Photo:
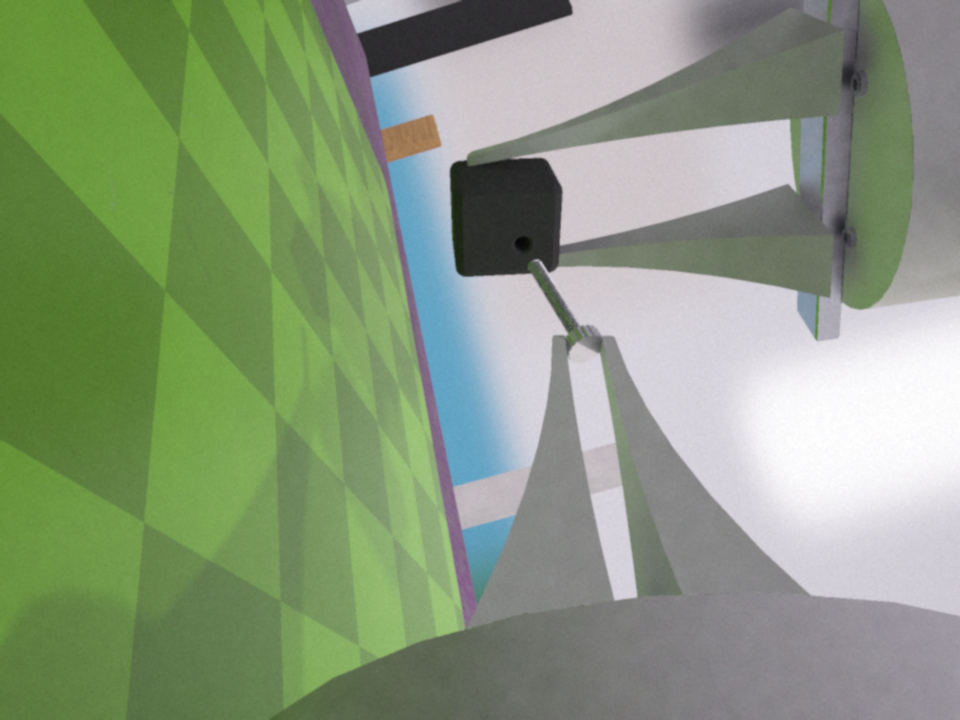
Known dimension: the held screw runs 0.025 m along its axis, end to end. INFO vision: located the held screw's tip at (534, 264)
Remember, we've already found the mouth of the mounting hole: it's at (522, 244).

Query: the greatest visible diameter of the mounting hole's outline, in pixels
16
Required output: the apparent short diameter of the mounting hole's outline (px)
15
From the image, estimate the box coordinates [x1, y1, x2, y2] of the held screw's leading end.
[527, 259, 540, 270]
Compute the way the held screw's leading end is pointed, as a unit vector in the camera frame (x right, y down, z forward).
[-0.34, -0.70, 0.63]
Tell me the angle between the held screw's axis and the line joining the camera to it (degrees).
47
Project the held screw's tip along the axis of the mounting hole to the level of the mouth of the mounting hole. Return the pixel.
(519, 222)
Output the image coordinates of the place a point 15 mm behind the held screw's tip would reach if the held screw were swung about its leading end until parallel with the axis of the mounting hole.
(546, 299)
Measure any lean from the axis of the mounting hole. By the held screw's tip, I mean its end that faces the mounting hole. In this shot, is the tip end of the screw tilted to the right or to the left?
It's tilted to the left.
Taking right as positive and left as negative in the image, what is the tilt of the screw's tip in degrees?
-9°
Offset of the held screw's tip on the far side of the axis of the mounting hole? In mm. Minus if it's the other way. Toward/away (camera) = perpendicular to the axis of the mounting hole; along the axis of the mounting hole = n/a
-5.5
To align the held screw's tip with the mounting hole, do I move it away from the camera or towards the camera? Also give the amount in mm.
5.5 mm away
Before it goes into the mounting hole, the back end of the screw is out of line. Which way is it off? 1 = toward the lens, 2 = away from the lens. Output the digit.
2
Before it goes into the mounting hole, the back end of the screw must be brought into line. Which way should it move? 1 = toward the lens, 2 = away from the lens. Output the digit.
1
